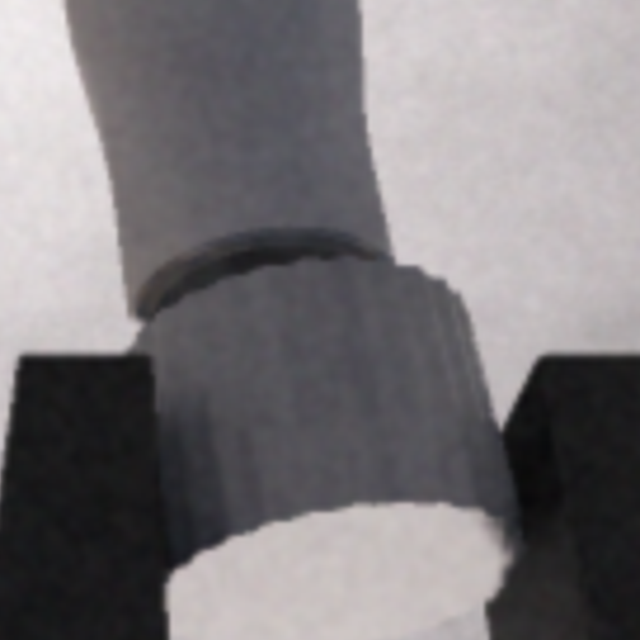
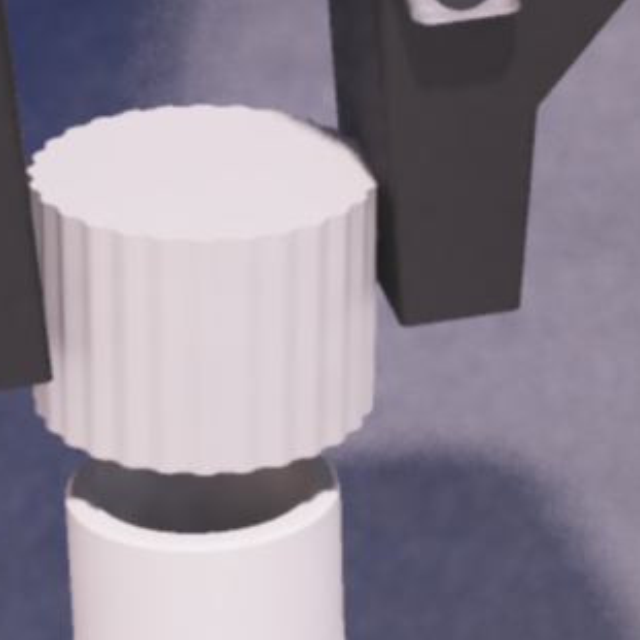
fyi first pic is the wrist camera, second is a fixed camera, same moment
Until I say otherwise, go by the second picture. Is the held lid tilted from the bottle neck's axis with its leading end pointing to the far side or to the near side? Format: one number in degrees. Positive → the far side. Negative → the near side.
+2.0
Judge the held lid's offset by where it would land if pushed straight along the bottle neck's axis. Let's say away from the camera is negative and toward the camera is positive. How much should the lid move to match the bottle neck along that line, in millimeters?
+3.0 mm
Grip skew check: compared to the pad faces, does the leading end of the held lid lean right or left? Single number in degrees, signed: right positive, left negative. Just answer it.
-5.2
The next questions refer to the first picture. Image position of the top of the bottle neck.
(263, 310)
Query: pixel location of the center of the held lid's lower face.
(292, 351)
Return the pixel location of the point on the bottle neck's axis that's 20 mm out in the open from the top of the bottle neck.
(309, 571)
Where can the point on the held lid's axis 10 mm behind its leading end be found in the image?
(320, 486)
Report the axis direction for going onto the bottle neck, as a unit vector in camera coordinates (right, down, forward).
[-0.06, -0.84, 0.54]
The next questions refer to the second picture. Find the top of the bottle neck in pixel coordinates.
(202, 482)
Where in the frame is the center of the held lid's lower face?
(204, 394)
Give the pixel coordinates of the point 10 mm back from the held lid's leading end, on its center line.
(203, 262)
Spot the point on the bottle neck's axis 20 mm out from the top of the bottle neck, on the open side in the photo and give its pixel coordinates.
(190, 212)
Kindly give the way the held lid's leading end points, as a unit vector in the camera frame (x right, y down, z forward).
[-0.01, 0.91, 0.41]
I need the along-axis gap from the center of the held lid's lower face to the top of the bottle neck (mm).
5.3
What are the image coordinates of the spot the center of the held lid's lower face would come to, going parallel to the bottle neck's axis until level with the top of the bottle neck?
(207, 463)
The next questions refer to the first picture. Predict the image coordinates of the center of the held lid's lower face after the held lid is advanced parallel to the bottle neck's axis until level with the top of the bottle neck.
(281, 286)
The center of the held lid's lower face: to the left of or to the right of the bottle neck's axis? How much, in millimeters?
1.4 mm right
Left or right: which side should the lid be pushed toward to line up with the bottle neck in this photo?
left
